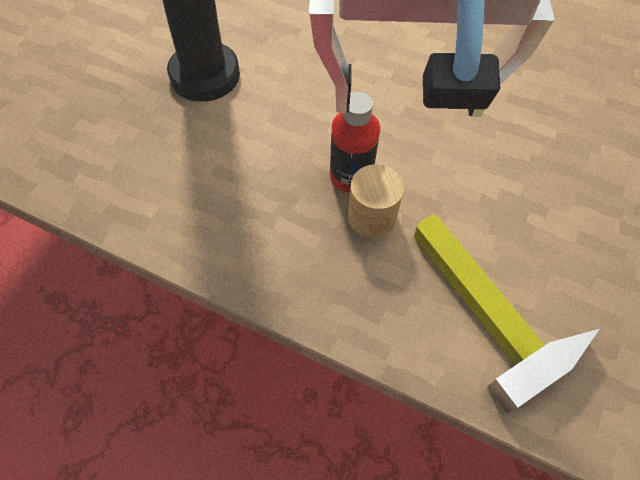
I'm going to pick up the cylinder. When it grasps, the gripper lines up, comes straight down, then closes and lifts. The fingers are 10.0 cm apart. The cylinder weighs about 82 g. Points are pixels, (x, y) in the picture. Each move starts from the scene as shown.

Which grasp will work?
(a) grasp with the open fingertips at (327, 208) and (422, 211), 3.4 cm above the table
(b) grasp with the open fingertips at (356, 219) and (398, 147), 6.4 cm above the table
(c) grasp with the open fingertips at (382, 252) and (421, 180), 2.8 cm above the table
(a)

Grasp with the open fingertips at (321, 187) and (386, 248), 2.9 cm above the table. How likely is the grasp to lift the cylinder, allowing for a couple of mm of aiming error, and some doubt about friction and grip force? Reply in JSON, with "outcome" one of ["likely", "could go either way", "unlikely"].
{"outcome": "unlikely"}

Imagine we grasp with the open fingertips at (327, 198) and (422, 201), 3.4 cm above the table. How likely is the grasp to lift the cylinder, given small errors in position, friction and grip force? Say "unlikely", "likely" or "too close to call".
likely

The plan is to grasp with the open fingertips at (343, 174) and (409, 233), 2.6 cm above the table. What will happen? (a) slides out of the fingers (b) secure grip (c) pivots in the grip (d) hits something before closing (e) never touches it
d

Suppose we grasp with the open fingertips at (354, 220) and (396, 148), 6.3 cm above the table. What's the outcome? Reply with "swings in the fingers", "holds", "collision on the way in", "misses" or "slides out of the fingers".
misses

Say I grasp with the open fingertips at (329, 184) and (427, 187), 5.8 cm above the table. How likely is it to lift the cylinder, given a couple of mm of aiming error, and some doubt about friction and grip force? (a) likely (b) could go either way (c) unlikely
b
